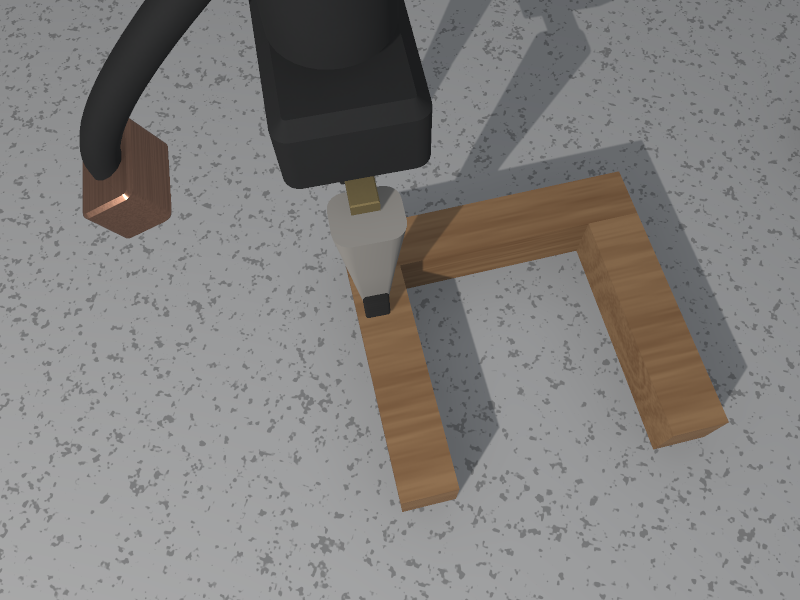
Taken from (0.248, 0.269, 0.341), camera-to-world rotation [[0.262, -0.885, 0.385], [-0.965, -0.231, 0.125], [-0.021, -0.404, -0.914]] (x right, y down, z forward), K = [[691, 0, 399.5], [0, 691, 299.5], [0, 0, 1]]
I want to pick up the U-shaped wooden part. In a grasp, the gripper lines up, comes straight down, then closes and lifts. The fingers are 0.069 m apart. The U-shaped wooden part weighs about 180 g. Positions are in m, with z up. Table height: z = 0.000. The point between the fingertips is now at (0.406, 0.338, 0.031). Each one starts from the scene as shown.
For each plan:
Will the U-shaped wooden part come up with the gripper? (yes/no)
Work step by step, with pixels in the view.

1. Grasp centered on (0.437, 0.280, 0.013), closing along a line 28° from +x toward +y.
Open fingertips: (467, 177) and (500, 286)
Their height above the table: 0.013 m
Way in: clear.
The fingers overlap it by 0.016 m from their tips.
Width at the pads: 0.026 m
Once gripped, the pads press on it head-on.
Weight: about 180 g
Center of mass: (508, 305), 0.043 m horizontally from the middle of where it's gripped
The pads can hold that.
Answer: yes

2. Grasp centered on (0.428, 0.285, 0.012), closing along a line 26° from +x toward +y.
Open fingertips: (456, 190) and (487, 301)
Their height above the table: 0.012 m
Way in: clear.
The fingers overlap it by 0.017 m from their tips.
Width at the pads: 0.026 m
Once gripped, the pads press on it head-on.
Weight: about 180 g
Center of mass: (508, 305), 0.042 m horizontally from the middle of where it's gripped
The pads can hold that.
Answer: yes

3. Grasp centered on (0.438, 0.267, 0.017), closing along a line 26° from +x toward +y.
Open fingertips: (492, 177) and (525, 288)
Their height above the table: 0.017 m
Way in: clear.
The fingers overlap it by 0.013 m from their tips.
Width at the pads: 0.025 m
Once gripped, the pads press on it head-on.
Weight: about 180 g
Center of mass: (508, 305), 0.043 m horizontally from the middle of where it's gripped
The pads can hold that.
Answer: yes

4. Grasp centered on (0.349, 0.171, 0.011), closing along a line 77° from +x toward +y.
Open fingertips: (601, 406) and (741, 474)
Their height above the table: 0.011 m
Way in: clear.
The fingers overlap it by 0.018 m from their tips.
They meet a corner or a slope.
That's too steep for friction to hold.
Answer: no

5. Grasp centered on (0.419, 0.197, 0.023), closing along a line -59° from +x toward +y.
Open fingertips: (574, 306) and (701, 271)
Their height above the table: 0.023 m
Way in: clear.
The fingers overlap it by 0.007 m from their tips.
Width at the pads: 0.026 m
Once gripped, the pads press on it head-on.
Weight: about 180 g
Center of mass: (508, 305), 0.062 m horizontally from the middle of where it's gripped
The pads can hold that.
Answer: yes

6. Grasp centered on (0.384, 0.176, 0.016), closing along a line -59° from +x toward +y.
Open fingertips: (604, 386) and (735, 348)
Their height above the table: 0.016 m
Way in: clear.
The fingers overlap it by 0.014 m from their tips.
Width at the pads: 0.026 m
Once gripped, the pads press on it head-on.
Weight: about 180 g
Center of mass: (508, 305), 0.080 m horizontally from the middle of where it's gripped
The pads can hold that.
Answer: yes

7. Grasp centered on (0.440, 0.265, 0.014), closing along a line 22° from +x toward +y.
Open fingertips: (501, 178) and (525, 290)
Their height above the table: 0.014 m
Way in: clear.
The fingers overlap it by 0.015 m from their tips.
Width at the pads: 0.027 m
Once gripped, the pads press on it about 5° from head-on.
Weight: about 180 g
Center of mass: (508, 305), 0.044 m horizontally from the middle of where it's gripped
The pads can hold that.
Answer: yes
